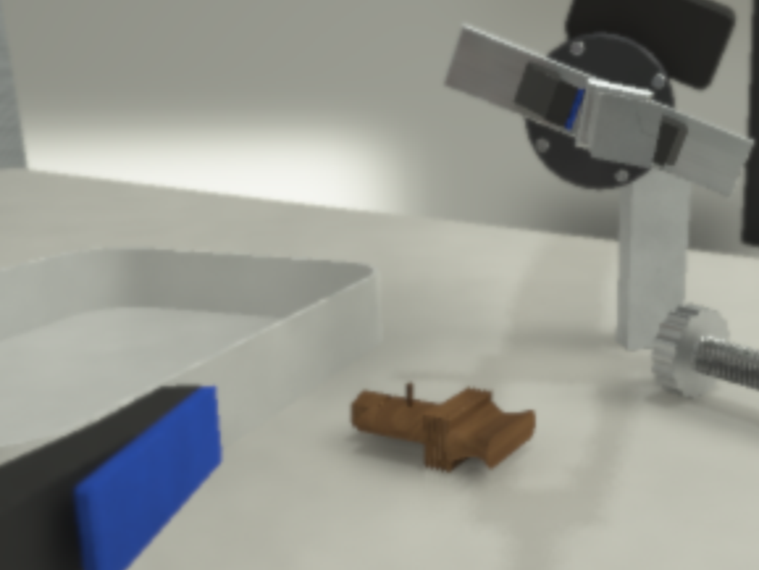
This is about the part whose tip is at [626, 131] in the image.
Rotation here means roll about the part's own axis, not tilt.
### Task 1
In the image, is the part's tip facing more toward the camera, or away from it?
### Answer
toward
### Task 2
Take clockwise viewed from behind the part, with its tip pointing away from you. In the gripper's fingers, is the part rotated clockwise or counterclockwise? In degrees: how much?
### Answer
clockwise, 10.1°
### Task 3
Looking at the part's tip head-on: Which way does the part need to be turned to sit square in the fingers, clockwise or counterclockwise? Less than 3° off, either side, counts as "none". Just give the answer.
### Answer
clockwise
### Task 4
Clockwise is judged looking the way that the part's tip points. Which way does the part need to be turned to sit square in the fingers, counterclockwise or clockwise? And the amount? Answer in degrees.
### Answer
counterclockwise, 10.1°
